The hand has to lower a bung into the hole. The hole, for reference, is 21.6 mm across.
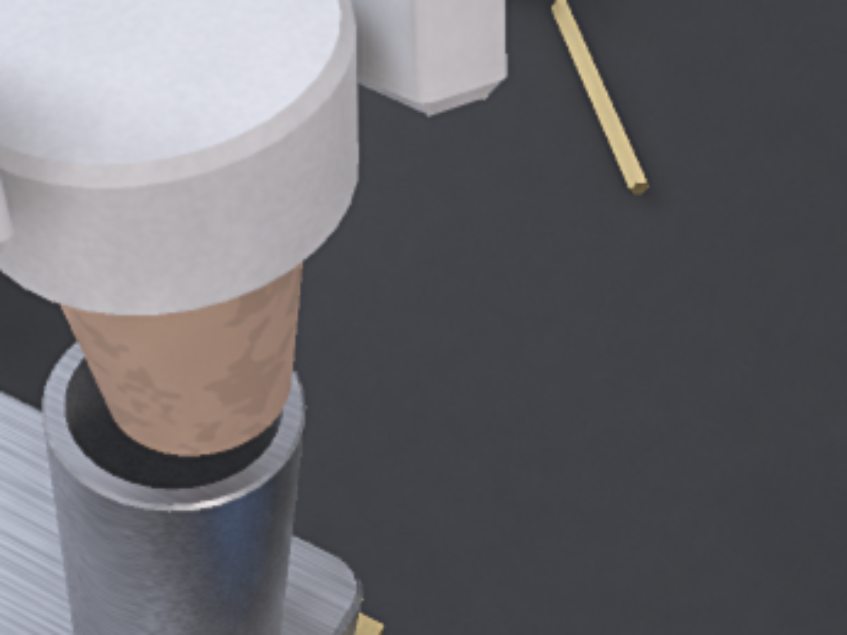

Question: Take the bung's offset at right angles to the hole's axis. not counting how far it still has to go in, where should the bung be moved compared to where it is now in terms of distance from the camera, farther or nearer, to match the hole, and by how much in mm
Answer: farther, 5.4 mm
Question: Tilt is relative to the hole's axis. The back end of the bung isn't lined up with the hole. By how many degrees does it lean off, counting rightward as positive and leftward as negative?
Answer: -7°
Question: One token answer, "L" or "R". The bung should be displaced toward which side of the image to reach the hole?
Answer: L
